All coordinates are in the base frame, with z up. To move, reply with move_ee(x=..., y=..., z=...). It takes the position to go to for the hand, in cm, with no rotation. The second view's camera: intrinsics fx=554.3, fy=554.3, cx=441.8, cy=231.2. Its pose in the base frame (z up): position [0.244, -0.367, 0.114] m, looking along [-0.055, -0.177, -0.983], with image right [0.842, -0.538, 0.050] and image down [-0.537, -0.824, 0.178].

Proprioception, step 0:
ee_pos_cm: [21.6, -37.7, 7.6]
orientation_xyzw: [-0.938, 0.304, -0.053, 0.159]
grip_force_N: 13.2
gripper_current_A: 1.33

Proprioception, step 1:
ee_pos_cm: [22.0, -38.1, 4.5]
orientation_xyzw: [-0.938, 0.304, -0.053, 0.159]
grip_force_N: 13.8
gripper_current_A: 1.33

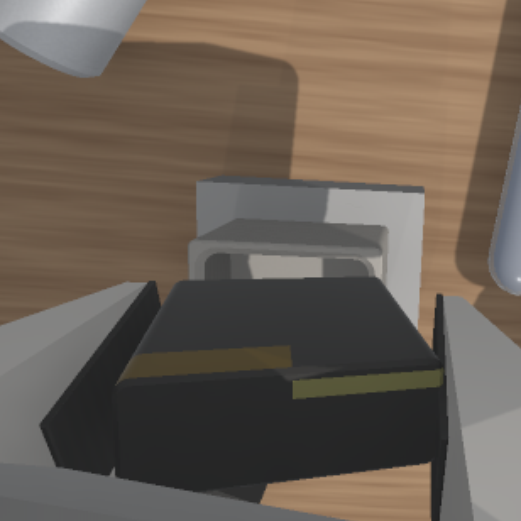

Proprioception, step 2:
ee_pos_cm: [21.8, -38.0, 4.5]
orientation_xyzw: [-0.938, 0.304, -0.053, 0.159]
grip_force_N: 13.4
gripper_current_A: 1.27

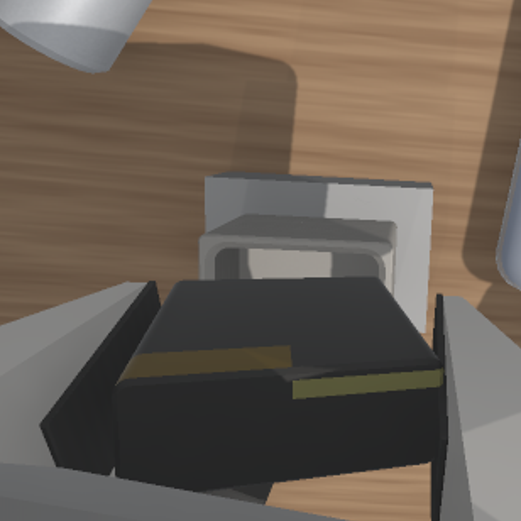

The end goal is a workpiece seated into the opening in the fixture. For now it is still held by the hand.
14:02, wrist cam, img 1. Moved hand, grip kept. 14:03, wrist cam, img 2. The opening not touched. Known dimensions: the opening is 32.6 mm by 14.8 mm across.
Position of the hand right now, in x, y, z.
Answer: [21.8, -38.0, 4.5]

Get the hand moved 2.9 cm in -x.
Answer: move_ee(x=18.9, y=-38.0, z=4.5)

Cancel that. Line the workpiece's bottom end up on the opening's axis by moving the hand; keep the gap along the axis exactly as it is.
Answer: move_ee(x=21.2, y=-38.1, z=4.5)
